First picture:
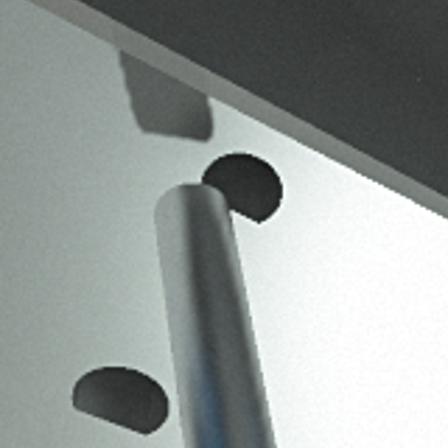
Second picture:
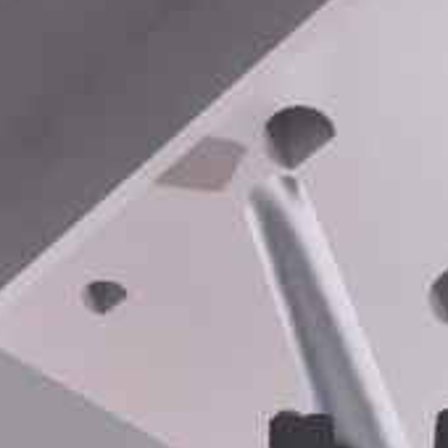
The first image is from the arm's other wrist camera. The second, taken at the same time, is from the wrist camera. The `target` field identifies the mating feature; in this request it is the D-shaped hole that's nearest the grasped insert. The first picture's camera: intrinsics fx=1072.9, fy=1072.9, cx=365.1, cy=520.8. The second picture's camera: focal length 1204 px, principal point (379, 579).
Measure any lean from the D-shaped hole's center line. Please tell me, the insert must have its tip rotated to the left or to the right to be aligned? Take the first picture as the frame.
To the right.
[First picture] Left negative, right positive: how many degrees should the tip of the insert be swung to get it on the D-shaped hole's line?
11°
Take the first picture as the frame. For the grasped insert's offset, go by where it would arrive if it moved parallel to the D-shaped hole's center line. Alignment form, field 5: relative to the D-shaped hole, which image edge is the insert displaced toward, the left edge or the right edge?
Left edge
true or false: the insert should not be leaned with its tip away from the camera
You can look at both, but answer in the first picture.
false
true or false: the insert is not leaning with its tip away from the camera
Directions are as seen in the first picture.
true
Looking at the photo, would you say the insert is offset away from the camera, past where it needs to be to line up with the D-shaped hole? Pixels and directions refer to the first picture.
No
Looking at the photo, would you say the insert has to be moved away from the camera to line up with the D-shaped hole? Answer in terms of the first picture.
Yes
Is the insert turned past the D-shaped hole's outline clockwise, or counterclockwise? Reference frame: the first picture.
counterclockwise
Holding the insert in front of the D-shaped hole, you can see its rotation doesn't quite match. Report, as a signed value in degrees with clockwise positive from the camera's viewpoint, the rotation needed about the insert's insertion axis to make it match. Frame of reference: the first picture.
+28 degrees
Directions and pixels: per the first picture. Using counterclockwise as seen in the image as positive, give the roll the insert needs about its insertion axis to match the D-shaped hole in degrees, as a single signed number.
-28
